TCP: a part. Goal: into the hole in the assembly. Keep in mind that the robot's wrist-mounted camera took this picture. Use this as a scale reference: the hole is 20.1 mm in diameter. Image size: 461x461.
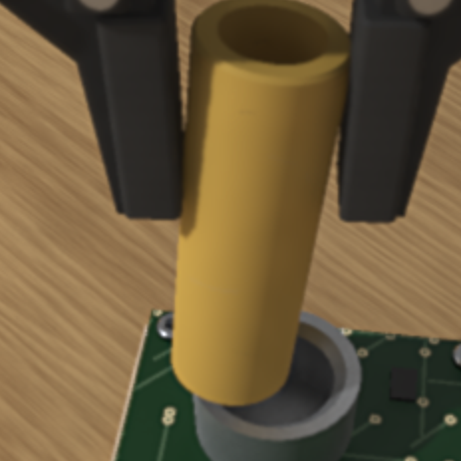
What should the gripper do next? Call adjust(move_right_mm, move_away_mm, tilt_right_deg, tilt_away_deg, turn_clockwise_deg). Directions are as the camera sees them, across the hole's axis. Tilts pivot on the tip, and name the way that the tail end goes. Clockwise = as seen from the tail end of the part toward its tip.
adjust(7.7, -0.2, -6, -4, 0)
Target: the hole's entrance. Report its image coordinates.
[276, 370]
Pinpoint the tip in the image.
[230, 360]
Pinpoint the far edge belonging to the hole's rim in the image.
[276, 325]
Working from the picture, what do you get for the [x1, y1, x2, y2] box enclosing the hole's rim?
[217, 325, 335, 418]
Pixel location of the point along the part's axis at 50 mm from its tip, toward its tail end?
[267, 81]
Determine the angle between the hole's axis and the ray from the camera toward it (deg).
39°
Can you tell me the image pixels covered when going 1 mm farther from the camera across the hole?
4.6
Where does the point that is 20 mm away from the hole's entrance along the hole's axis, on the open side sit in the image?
[279, 286]
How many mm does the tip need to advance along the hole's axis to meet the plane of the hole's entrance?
2 mm
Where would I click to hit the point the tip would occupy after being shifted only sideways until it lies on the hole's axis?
[276, 361]
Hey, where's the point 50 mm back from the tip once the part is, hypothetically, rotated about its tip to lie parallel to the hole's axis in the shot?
[224, 97]
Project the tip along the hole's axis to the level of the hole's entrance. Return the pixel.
[231, 369]
